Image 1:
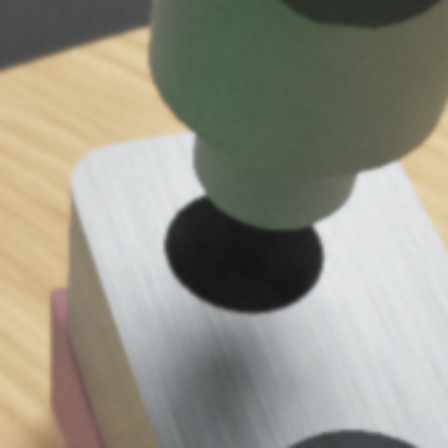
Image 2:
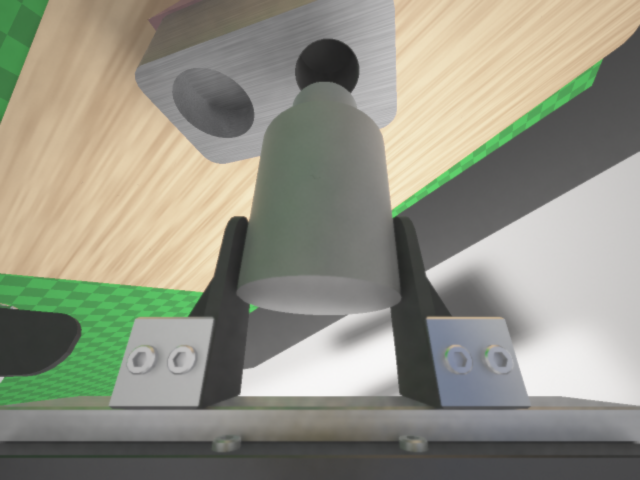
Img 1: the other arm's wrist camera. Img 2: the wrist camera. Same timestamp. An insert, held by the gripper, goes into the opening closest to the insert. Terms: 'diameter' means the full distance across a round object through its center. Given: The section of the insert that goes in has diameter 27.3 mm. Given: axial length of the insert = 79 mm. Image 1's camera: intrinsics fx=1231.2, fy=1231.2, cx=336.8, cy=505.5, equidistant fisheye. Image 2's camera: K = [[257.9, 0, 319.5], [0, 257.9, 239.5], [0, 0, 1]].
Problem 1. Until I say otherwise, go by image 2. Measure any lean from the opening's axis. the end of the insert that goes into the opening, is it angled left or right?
right

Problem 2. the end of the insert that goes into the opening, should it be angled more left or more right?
left

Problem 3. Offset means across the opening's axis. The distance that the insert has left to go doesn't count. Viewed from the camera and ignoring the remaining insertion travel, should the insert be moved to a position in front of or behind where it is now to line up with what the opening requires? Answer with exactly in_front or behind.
in_front

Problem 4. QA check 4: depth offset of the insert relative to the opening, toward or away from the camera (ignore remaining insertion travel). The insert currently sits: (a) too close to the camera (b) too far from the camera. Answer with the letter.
b

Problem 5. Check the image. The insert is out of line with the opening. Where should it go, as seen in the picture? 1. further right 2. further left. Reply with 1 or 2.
1
